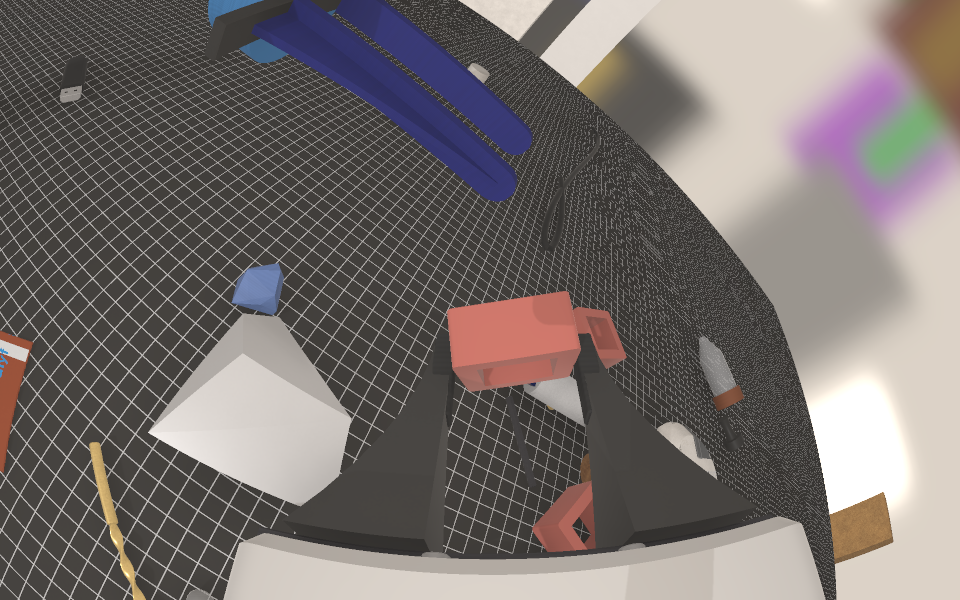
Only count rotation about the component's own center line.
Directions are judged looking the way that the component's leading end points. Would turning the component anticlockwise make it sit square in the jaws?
No
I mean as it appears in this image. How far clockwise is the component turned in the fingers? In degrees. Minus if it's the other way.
-5
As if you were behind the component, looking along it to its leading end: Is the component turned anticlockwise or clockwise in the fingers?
Anticlockwise
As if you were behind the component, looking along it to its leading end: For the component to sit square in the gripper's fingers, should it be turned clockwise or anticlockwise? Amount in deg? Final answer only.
5 deg clockwise
